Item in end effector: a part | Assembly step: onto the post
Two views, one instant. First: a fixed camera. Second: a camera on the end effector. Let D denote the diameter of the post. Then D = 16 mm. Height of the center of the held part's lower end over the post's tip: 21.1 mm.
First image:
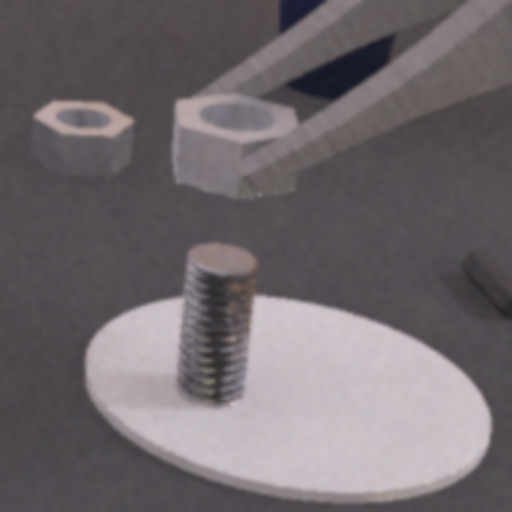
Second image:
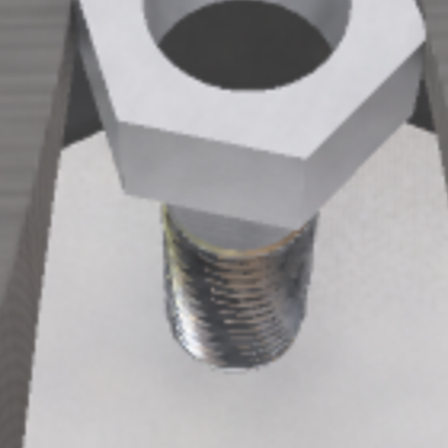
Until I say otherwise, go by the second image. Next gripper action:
It's lined up and straight, so slide it straight on.
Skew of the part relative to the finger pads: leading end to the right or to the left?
left
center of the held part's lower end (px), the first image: [232, 172]
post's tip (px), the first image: [222, 257]
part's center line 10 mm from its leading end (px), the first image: [235, 131]
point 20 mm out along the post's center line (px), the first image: [230, 177]
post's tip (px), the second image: [240, 180]
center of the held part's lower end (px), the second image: [244, 81]
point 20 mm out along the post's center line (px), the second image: [244, 84]
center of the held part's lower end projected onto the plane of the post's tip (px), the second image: [239, 182]
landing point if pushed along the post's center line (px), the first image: [223, 257]
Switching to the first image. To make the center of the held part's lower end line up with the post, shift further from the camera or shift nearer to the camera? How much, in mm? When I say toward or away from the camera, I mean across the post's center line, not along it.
0.0 mm
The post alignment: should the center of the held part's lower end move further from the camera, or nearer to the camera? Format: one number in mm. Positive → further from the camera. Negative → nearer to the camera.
0.0
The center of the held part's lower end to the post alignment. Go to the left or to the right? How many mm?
left, 0.3 mm
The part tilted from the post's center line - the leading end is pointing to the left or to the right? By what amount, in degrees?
right, 0.9°
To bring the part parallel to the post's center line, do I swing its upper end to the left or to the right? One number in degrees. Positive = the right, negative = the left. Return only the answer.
0.9
